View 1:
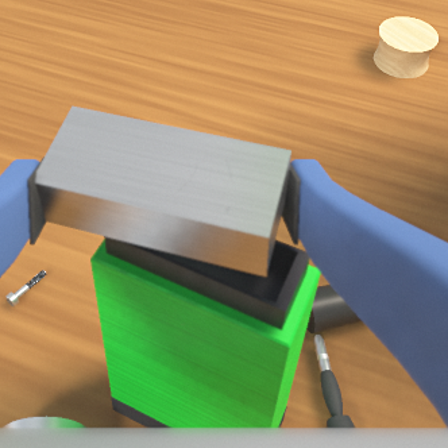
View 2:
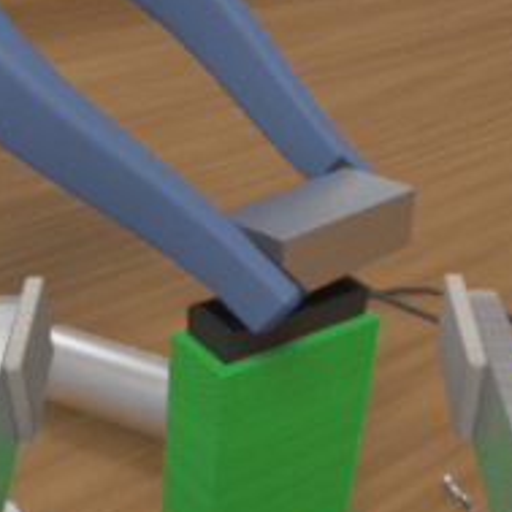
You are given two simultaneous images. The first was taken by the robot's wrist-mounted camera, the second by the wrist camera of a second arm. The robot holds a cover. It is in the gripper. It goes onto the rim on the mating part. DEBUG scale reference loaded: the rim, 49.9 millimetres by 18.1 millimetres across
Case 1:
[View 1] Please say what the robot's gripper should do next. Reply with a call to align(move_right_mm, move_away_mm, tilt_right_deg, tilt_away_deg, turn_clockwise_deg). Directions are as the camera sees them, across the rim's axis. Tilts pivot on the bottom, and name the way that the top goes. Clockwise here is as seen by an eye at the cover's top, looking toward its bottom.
align(9.9, -4.8, 3, 5, 9)
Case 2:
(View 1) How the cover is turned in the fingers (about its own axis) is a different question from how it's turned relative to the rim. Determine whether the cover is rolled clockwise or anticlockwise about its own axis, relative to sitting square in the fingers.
clockwise
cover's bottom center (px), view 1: (167, 207)
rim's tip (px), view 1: (206, 243)
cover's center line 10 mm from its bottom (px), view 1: (164, 184)
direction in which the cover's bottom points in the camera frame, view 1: [0.06, 0.66, 0.75]
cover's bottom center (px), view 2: (314, 260)
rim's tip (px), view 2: (281, 296)
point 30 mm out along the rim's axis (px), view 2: (292, 197)
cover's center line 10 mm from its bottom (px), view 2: (317, 226)
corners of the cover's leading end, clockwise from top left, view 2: (212, 276), (343, 222), (410, 245), (280, 305)
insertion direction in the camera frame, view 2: [-0.07, 0.85, 0.52]
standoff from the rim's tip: 8.2 mm
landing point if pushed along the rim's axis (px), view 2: (311, 286)
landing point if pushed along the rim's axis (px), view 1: (167, 227)
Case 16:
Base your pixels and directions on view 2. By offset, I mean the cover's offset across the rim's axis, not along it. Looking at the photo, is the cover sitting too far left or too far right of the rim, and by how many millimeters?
Too far right, 8.0 mm
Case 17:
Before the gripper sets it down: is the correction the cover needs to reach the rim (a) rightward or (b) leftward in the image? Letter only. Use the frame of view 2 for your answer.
b
